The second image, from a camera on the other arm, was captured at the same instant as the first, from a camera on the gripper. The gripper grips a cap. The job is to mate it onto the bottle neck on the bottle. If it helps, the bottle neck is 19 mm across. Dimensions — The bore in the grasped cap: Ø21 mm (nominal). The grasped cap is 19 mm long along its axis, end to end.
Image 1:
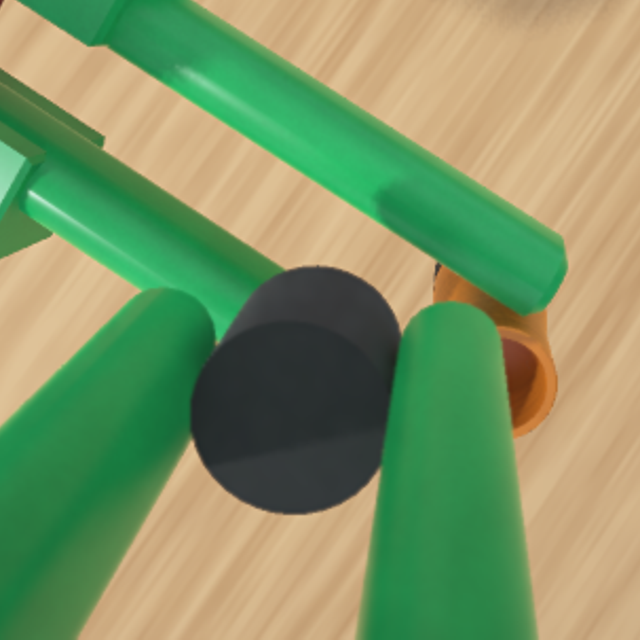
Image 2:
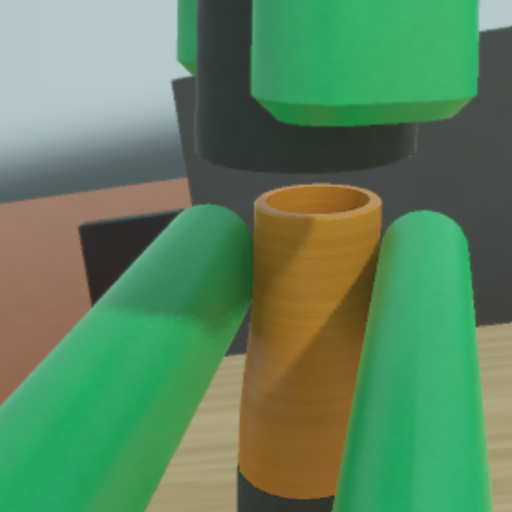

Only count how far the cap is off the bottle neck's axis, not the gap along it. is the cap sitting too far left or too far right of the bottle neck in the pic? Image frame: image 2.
too far left
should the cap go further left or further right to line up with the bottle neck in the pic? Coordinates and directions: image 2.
further right
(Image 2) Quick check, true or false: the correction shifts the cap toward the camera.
False
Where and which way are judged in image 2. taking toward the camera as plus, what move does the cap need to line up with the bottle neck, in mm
-28.7 mm
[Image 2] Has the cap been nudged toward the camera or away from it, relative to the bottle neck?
Toward it
